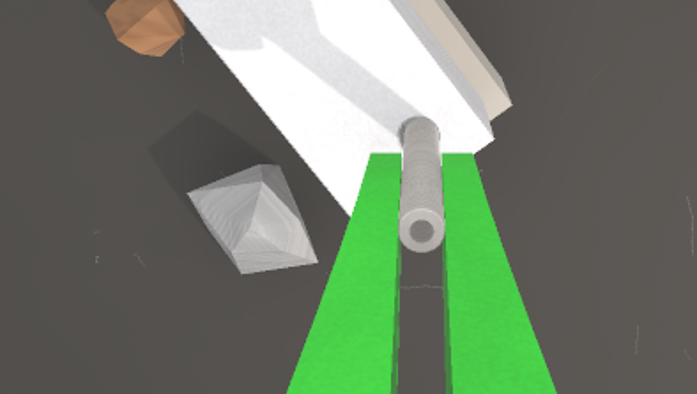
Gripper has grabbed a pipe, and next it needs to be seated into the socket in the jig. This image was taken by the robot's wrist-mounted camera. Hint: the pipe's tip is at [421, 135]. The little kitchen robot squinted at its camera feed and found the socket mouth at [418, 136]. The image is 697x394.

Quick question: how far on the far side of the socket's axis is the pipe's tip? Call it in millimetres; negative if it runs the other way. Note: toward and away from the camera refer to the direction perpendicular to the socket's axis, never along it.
-0.4
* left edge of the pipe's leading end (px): [404, 134]
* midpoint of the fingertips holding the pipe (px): [421, 172]
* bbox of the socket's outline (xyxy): [398, 117, 438, 155]
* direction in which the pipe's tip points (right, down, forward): [0.00, -0.25, 0.97]
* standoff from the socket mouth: 0.1 mm
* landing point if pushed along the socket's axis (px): [421, 134]
